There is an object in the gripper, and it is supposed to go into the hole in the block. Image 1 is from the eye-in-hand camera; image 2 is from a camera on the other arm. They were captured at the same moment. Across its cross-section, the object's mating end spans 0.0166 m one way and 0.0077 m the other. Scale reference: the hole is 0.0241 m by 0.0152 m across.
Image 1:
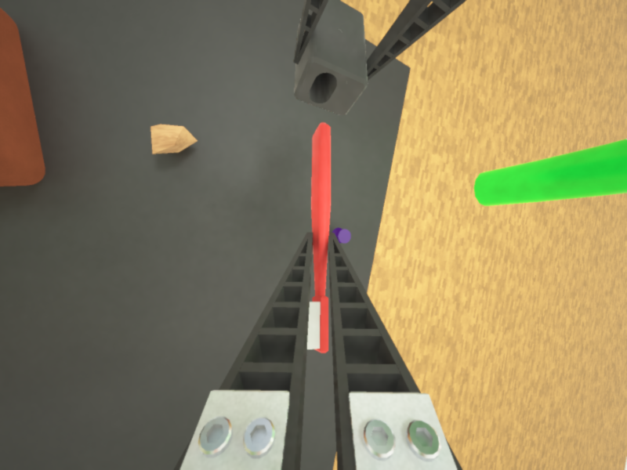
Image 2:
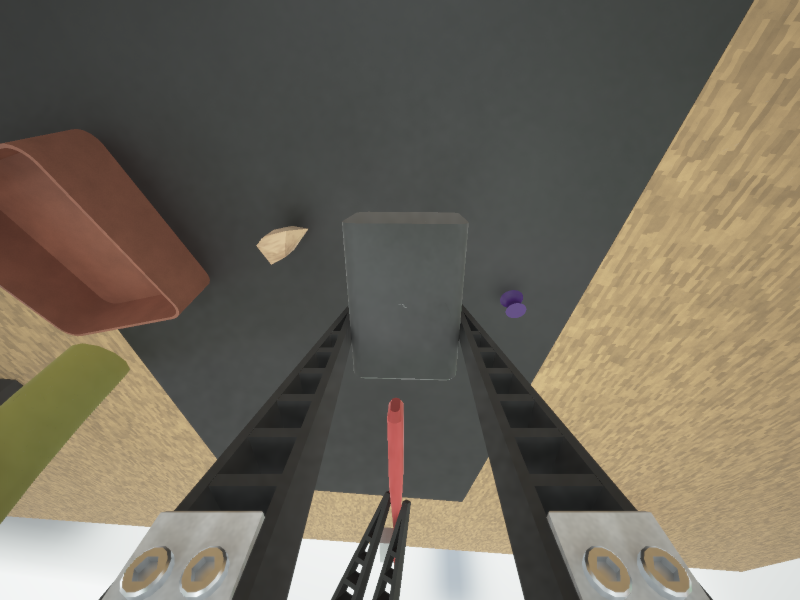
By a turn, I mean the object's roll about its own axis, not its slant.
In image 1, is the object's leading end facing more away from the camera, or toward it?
Away
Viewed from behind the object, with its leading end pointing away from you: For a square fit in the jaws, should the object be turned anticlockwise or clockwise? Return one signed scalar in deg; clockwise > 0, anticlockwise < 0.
-24.6
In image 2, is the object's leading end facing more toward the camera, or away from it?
Toward
